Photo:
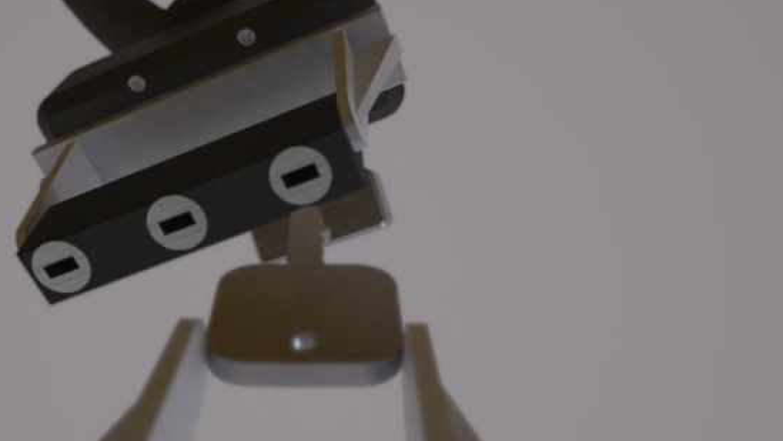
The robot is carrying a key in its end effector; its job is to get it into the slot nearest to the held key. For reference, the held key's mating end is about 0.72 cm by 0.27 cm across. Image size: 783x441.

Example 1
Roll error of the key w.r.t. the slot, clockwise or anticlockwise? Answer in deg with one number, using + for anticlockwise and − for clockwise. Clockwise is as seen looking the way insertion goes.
-22
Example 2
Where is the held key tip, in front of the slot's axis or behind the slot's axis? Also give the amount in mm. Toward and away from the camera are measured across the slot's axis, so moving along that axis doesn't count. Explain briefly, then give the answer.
Tip at (311, 212), slot at (300, 176)
Gap along the axis ≈ 26.6 mm
Pushed straight in, it lands at (314, 158)
Its miss has a component of 18.0 px toward the viewer
Scale that way ≈ 4.46 px/mm
Offset = 18.0 / 4.46 = 4.0 mm
Answer: In front, 4.0 mm
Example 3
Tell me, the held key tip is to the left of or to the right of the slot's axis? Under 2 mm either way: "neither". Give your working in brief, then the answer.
Tip at (311, 212), slot at (300, 176)
Gap along the axis ≈ 26.6 mm
Pushed straight in, it lands at (314, 158)
Its miss has a component of 12.4 px to the right
Scale that way ≈ 4.76 px/mm
Offset = 12.4 / 4.76 = 2.6 mm
Answer: Right
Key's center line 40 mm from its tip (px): (305, 335)
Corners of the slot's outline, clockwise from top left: (280, 175), (314, 162), (320, 176), (286, 189)
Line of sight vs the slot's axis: 22 degrees
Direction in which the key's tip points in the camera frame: [0.01, -0.50, 0.86]
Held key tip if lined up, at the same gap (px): (295, 231)
